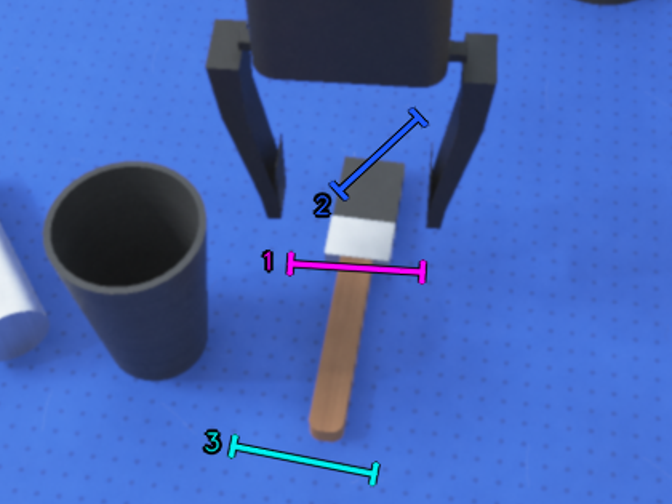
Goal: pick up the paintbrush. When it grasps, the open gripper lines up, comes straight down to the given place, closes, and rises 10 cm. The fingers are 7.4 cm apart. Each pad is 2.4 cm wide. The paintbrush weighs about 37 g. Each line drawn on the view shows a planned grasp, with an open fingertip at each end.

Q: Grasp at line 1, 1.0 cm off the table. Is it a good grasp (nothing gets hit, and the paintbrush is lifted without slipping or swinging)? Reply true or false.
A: true
